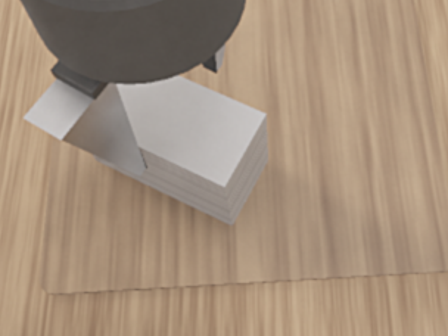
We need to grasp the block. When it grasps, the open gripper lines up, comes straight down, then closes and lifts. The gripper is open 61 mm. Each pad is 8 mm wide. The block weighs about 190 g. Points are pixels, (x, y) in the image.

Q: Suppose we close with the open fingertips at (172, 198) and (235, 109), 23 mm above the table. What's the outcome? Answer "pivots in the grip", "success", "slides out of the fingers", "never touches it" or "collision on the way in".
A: success
